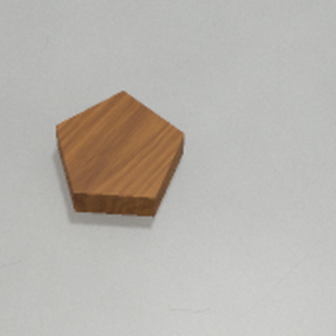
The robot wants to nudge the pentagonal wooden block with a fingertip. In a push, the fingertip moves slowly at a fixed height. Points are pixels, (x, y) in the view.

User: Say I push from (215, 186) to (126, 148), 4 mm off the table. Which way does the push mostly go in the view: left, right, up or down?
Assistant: left

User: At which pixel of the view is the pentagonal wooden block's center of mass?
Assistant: (118, 157)

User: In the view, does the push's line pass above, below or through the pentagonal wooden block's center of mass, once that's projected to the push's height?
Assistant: Above it

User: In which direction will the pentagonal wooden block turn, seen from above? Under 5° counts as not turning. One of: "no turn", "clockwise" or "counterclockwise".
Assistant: counterclockwise
